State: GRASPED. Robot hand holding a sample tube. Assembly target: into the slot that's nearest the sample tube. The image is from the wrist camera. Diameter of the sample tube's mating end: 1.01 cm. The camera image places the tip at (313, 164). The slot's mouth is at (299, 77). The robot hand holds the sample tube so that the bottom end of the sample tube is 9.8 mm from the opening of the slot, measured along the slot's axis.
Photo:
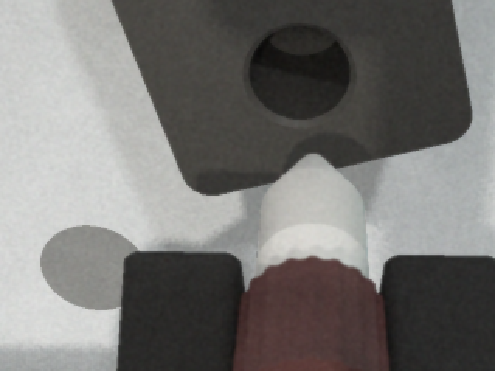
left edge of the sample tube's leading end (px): (300, 164)
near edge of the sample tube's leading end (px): (313, 153)
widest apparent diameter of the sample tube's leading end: 25 px
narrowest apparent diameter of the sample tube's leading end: 21 px
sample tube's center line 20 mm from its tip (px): (312, 284)
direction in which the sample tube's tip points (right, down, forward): [0.01, -0.67, 0.74]
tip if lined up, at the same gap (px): (298, 124)
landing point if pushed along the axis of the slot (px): (313, 116)
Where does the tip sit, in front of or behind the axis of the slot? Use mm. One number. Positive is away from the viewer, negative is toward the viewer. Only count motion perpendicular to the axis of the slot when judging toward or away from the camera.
4.5
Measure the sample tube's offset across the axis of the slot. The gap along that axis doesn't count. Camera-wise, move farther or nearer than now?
Nearer
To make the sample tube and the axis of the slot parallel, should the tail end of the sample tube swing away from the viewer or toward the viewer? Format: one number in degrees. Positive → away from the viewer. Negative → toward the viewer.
0
